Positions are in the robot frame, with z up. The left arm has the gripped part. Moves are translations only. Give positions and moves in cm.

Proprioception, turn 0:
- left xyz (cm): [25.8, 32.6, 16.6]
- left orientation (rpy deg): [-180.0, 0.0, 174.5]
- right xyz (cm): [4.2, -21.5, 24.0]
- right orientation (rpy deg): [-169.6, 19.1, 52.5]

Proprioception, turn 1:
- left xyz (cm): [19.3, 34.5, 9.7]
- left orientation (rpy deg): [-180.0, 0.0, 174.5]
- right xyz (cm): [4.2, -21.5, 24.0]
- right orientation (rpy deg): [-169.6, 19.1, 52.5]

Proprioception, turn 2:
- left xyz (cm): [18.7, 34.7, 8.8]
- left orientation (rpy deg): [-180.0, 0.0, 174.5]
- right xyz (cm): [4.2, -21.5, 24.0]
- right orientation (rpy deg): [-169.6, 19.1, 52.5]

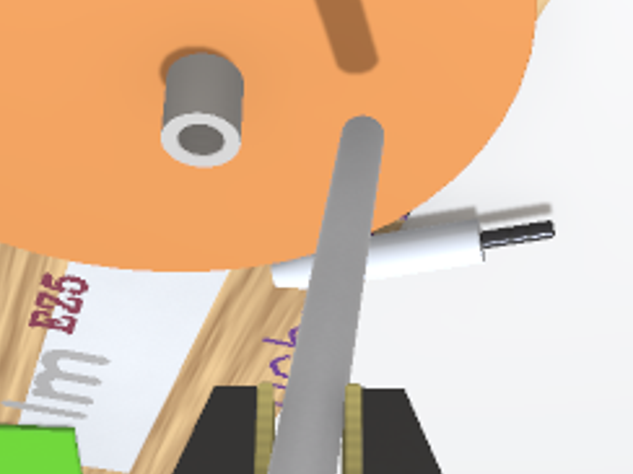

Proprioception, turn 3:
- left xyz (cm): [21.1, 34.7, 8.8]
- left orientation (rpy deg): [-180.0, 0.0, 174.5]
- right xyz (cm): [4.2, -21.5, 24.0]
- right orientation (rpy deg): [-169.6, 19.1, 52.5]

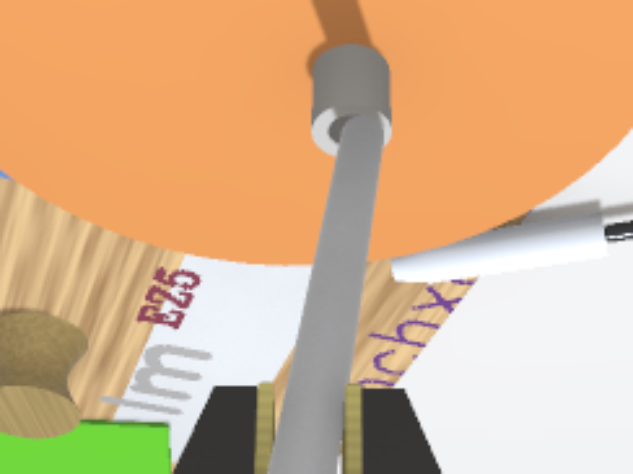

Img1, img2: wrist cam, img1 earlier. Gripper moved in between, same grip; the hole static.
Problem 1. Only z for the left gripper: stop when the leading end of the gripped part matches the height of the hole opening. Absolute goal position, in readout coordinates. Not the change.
[21.1, 34.7, 8.6]

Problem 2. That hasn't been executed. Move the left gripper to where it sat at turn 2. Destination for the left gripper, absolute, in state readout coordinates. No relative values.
[18.7, 34.7, 8.8]
